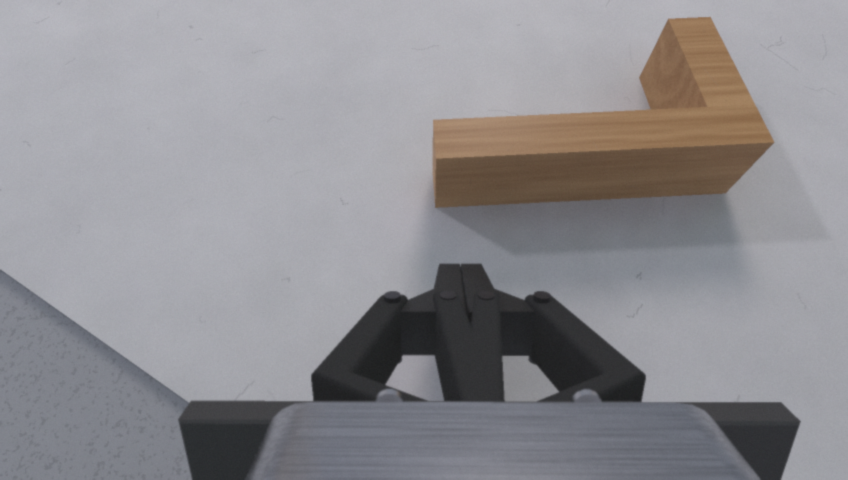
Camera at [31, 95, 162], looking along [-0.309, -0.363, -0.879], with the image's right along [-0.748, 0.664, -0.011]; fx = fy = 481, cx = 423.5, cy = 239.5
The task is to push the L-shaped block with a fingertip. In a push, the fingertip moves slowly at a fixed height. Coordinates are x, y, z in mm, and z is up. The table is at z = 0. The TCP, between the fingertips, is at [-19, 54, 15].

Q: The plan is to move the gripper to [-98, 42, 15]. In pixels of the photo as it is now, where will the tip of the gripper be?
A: [583, 138]

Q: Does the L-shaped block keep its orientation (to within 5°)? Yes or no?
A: No

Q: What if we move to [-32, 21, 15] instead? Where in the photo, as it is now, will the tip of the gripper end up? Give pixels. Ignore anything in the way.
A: [422, 200]

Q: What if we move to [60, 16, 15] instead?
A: [190, 356]

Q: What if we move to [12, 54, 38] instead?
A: [381, 317]

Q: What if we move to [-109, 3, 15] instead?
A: [529, 71]

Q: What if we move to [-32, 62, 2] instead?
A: [498, 289]

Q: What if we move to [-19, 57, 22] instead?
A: [468, 281]
